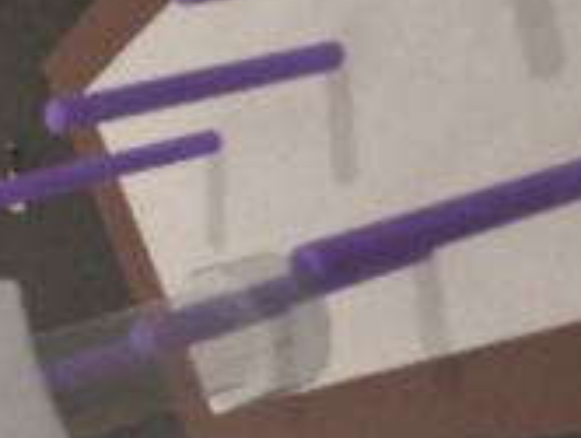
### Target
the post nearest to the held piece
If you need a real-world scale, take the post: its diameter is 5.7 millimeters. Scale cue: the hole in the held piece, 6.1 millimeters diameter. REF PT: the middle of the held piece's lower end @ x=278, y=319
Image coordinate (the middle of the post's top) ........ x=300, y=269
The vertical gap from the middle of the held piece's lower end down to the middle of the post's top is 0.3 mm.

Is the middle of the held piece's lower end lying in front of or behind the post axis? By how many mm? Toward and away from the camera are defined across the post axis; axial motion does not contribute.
behind, 6 mm
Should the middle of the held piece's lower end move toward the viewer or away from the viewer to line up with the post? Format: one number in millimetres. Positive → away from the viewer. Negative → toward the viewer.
-6
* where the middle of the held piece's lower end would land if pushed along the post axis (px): x=281, y=318
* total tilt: 2°
